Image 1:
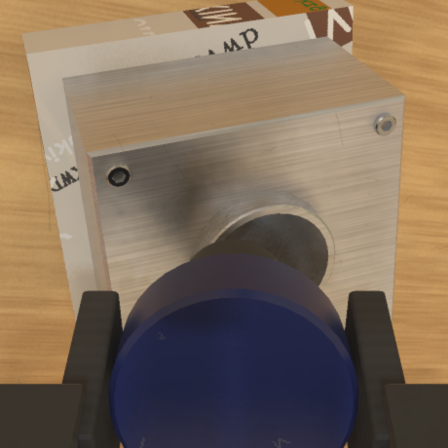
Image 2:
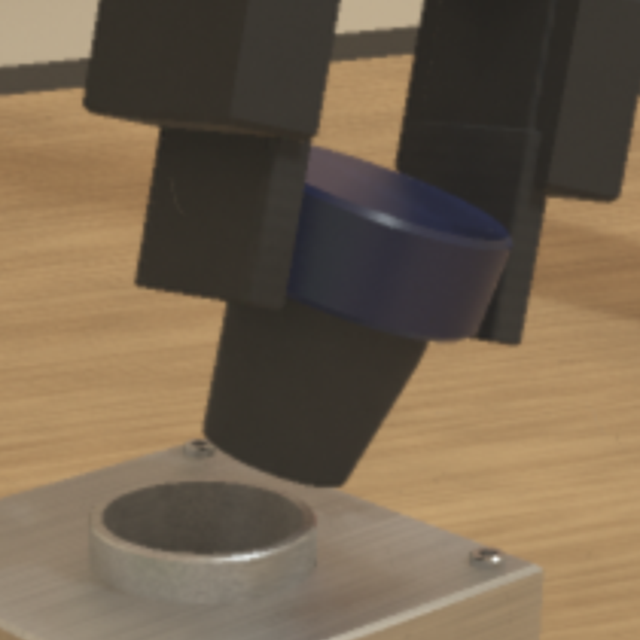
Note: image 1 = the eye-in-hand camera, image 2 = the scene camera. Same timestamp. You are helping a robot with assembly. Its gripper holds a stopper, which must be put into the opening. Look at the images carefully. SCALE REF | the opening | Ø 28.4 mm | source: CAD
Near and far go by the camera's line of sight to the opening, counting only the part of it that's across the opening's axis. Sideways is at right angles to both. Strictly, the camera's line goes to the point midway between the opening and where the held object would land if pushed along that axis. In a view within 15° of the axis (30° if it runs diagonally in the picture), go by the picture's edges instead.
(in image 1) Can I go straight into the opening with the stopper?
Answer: Not yet. Swing the stopper's back end 12° right and 16° away from the camera, pivoting on its leading end. Move the stopper 8 mm right and 7 mm away from the camera. Then push it straight in.
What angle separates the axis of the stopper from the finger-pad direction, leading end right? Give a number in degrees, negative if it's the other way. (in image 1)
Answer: 0
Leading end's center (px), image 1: [233, 287]
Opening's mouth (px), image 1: [268, 269]
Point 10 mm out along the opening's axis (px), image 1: [285, 296]
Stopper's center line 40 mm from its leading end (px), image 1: [233, 404]
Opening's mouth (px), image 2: [202, 516]
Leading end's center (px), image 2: [274, 454]
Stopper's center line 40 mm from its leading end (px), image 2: [377, 187]
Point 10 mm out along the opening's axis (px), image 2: [202, 449]
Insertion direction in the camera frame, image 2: [0.03, 0.92, 0.38]
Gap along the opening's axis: 8 mm
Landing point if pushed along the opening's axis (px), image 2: [273, 505]
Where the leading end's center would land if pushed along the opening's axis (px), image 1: [222, 266]
